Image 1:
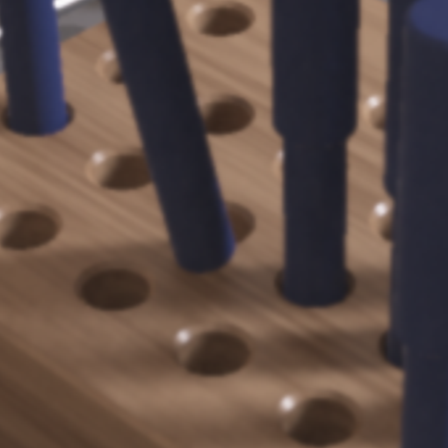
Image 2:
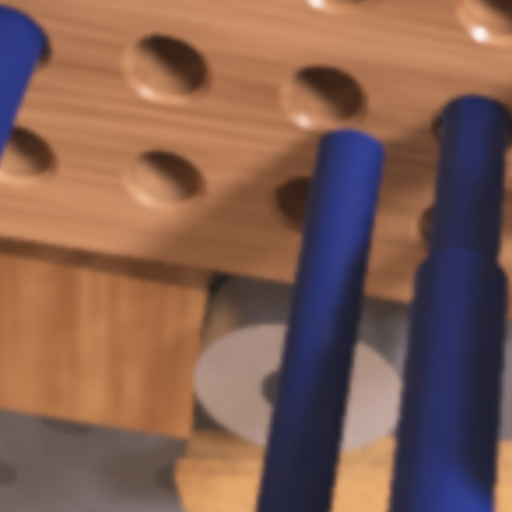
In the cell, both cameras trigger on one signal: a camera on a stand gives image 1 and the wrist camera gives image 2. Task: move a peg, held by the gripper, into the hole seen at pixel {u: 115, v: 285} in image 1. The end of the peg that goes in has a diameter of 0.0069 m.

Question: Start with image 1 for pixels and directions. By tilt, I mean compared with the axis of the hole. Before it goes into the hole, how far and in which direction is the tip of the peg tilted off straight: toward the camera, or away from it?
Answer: 8° away from the camera

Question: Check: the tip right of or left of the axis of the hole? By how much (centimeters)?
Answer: 1.00 cm right

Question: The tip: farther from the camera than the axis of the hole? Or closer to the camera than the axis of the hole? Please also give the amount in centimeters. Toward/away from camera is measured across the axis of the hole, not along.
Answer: 0.41 cm farther

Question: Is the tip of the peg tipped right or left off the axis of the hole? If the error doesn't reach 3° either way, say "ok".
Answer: right

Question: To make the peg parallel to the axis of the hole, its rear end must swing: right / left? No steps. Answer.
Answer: right
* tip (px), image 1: (204, 250)
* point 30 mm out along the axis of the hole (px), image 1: (95, 48)
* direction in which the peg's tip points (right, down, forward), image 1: [0.13, 0.62, 0.78]
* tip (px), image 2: (351, 149)
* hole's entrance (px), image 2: (310, 206)
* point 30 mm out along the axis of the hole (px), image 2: (269, 431)
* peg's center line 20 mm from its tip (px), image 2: (324, 320)
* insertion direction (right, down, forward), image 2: [0.01, -0.78, 0.63]
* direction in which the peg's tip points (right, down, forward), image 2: [0.06, -0.89, 0.46]
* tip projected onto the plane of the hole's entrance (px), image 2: (352, 143)
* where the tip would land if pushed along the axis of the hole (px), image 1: (205, 256)

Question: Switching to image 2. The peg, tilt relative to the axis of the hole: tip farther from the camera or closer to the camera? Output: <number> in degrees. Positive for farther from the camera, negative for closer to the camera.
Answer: -12

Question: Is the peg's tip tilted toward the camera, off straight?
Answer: Yes.
